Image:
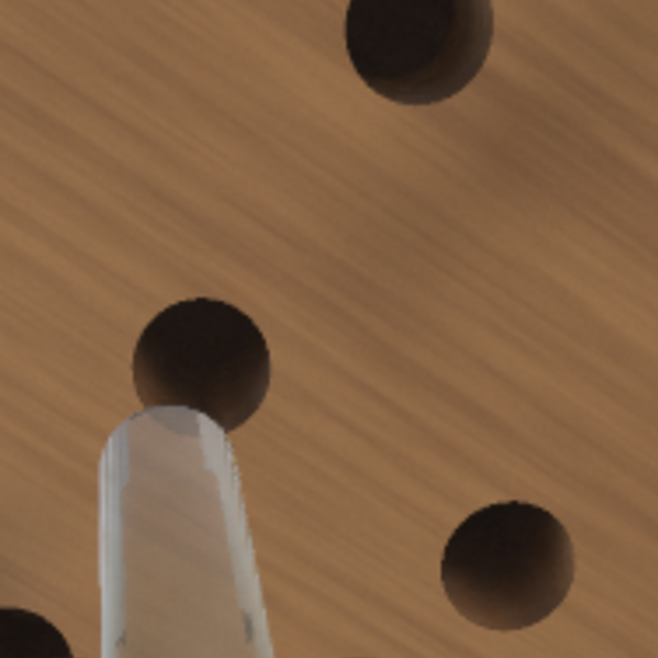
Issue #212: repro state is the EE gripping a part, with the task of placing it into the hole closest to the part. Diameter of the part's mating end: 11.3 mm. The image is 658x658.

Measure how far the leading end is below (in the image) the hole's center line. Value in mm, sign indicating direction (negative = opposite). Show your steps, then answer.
Leading end at (167, 468), hole at (201, 369)
Gap along the axis ≈ 14.1 mm
Pushed straight in, it lands at (171, 430)
Its miss has a component of 61.6 px toward the bottom of the picture
Scale that way ≈ 11.32 px/mm
Offset = 61.6 / 11.32 = 5.4 mm
Final answer: 5.4

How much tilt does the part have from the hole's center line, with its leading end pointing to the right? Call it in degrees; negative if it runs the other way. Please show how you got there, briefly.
Leading end at (167, 468)
30 mm back along its center line: (181, 605)
If it were straight, that would be at (156, 572)
The difference has a component of 24.9 px to the right
At about 14.33 px/mm, that's 24.9 / 14.33 = 1.7 mm
Its rear end leans asin(1.7 / 30) = 3° that way, so its leading end points to the left
Final answer: -3

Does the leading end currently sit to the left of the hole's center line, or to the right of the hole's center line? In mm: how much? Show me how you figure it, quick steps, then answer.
Leading end at (167, 468), hole at (201, 369)
Gap along the axis ≈ 14.1 mm
Pushed straight in, it lands at (171, 430)
Its miss has a component of 29.5 px to the left
Scale that way ≈ 11.32 px/mm
Offset = 29.5 / 11.32 = 2.6 mm
Final answer: left, 2.6 mm

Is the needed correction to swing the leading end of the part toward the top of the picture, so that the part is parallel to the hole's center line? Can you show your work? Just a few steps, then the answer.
Leading end at (167, 468)
30 mm back along its center line: (181, 605)
If it were straight, that would be at (156, 572)
The difference has a component of 33.0 px toward the bottom of the picture
At about 13.81 px/mm, that's 33.0 / 13.81 = 2.4 mm
Its rear end leans asin(2.4 / 30) = 5° that way, so its leading end points toward the top of the picture
Final answer: no

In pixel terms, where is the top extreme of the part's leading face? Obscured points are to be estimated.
(167, 408)

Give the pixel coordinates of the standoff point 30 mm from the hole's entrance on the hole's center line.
(197, 448)

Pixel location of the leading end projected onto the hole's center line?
(199, 403)
